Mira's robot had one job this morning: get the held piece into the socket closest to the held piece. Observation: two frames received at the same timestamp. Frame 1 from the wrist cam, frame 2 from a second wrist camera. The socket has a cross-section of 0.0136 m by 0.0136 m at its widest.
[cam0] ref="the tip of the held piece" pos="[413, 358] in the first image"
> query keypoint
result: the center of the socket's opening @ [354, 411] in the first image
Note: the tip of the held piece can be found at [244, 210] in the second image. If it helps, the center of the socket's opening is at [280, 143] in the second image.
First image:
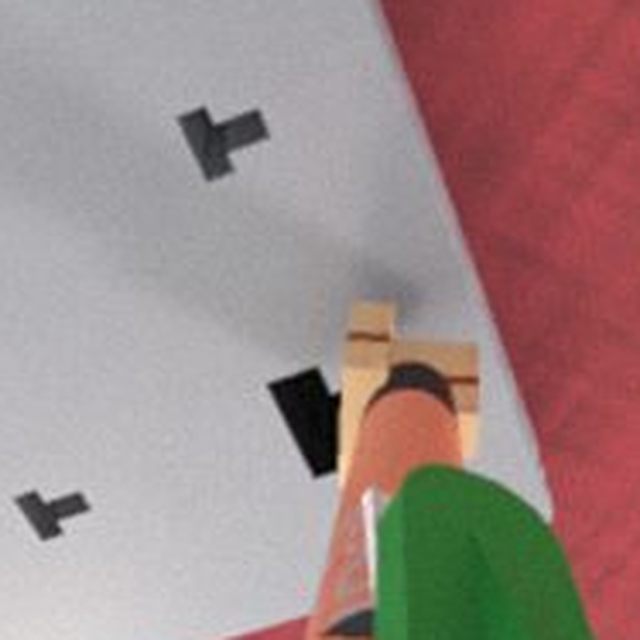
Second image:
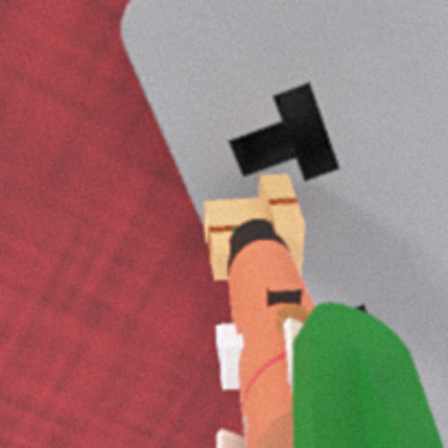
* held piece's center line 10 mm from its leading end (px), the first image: [410, 412]
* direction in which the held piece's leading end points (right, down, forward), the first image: [0.10, -0.59, 0.80]
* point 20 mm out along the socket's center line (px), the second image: [283, 199]
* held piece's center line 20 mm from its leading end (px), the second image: [266, 293]
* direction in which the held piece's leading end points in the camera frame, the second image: [-0.14, -0.66, 0.74]
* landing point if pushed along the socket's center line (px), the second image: [244, 201]
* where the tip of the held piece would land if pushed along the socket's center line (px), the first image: [409, 336]
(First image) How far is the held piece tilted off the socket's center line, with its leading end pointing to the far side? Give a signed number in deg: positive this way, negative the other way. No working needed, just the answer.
10
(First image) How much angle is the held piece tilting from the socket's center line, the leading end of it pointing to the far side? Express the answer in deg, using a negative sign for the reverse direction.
10
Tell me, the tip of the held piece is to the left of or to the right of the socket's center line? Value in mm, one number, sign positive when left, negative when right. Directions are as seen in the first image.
-6.4
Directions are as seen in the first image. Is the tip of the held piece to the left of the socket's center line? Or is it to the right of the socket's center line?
right
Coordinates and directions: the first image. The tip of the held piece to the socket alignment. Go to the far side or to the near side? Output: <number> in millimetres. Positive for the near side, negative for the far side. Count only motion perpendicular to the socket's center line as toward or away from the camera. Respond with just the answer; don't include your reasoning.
-8.0
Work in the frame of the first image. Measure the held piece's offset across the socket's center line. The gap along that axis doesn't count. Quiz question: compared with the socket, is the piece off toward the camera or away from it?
Toward it
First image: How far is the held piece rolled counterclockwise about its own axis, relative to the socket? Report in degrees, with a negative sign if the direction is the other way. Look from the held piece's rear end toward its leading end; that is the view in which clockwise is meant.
-22
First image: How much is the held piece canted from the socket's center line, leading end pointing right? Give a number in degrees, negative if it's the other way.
7
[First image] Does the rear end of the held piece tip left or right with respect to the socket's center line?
left
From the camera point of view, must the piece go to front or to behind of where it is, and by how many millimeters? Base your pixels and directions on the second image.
To front, 8.8 mm
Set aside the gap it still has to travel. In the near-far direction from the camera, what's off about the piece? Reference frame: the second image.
It's too far from the camera.
